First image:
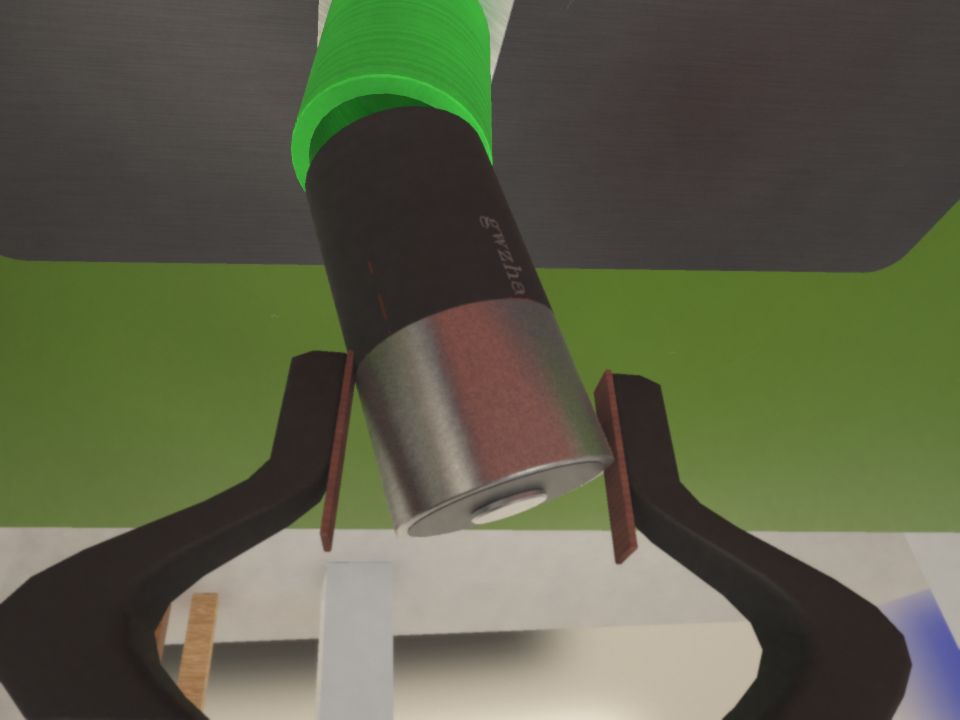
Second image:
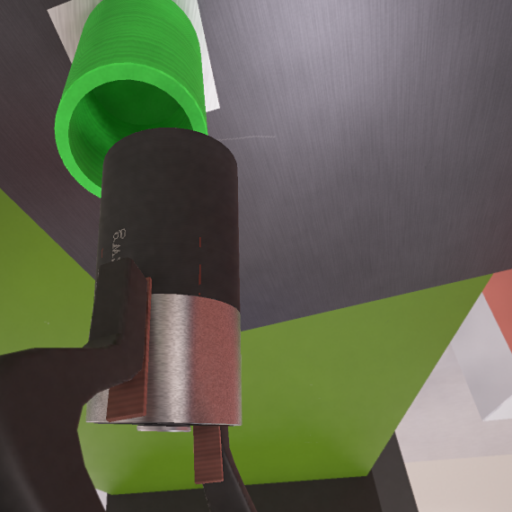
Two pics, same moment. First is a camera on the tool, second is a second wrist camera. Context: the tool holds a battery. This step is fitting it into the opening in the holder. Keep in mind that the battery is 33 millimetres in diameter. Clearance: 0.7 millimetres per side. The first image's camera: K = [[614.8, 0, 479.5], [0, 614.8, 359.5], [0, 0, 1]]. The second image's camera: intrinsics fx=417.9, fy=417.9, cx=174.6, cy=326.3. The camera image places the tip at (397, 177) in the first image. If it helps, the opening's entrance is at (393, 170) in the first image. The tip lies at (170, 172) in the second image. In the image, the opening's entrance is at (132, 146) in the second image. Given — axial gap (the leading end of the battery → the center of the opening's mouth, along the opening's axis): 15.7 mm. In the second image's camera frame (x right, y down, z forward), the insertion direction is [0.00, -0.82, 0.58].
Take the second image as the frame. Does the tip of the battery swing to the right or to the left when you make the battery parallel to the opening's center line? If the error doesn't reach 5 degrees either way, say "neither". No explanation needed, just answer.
neither

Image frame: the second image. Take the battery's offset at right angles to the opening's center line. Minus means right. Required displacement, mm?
10.3 mm

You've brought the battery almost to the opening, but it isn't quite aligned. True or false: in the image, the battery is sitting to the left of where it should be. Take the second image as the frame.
False

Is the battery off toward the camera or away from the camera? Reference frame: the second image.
toward the camera

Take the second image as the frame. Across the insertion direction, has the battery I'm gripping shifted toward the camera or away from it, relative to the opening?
It has shifted toward the camera.

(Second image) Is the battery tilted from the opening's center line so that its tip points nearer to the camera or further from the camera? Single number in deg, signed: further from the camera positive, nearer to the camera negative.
-22

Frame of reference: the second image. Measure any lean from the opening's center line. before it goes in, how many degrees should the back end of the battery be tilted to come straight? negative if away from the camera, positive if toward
+22°

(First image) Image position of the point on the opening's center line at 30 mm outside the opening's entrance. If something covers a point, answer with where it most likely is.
(379, 275)

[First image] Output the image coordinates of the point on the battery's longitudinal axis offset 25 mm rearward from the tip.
(436, 293)

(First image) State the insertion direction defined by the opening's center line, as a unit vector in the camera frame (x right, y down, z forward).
[0.00, -0.82, 0.58]

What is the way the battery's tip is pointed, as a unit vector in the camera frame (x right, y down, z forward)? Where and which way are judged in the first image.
[-0.31, -0.88, 0.37]

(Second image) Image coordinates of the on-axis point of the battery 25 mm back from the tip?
(168, 267)

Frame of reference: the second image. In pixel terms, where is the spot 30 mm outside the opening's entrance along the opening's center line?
(124, 218)

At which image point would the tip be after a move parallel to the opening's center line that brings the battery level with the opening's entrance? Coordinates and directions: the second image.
(170, 137)

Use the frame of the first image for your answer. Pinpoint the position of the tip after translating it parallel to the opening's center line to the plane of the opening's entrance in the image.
(403, 125)

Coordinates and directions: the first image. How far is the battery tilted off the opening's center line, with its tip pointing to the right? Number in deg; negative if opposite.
-20

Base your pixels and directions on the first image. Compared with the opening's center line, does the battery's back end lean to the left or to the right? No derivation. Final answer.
Right

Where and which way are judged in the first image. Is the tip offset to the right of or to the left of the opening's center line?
Right

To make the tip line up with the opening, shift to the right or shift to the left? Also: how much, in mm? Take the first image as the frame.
1.0 mm left
